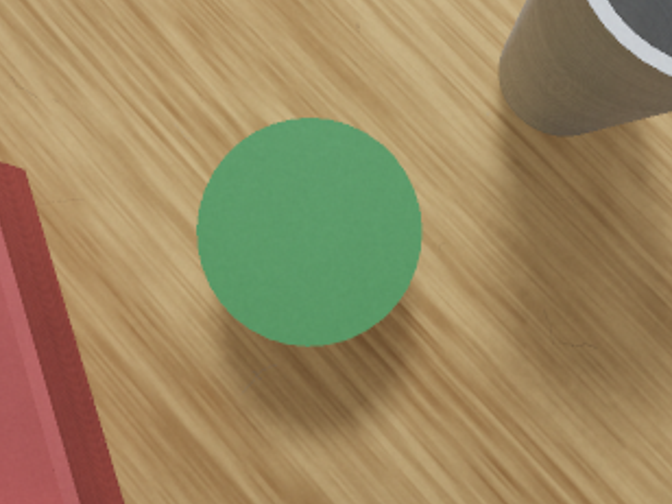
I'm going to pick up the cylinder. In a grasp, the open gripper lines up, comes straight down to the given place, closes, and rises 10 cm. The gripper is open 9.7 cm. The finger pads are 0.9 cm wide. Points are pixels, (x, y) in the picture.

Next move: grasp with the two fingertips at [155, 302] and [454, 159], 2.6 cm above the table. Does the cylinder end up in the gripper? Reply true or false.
true
